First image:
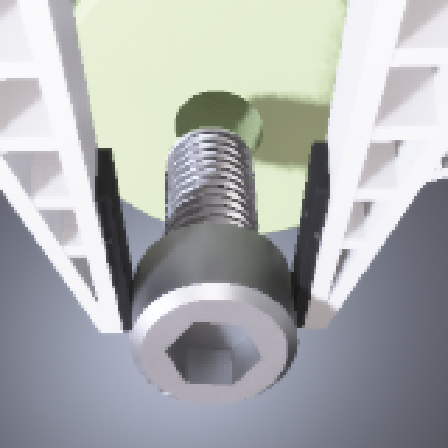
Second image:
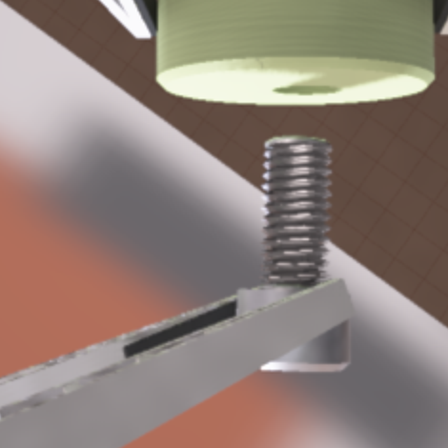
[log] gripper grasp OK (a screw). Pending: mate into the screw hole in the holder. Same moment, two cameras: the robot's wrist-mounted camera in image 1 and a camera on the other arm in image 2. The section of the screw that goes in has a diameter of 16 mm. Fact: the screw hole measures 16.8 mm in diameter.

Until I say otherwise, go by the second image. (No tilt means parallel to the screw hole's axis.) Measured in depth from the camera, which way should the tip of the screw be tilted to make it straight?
Toward the camera
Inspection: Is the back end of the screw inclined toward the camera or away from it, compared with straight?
The back end is inclined 10° toward the camera.
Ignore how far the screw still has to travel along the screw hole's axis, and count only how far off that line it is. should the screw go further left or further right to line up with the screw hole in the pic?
further right
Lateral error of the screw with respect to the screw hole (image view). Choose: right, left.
Left
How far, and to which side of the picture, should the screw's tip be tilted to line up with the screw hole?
2° to the left
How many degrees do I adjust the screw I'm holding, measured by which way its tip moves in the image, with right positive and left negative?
-2°
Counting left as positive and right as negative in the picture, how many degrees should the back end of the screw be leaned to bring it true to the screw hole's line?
-2°
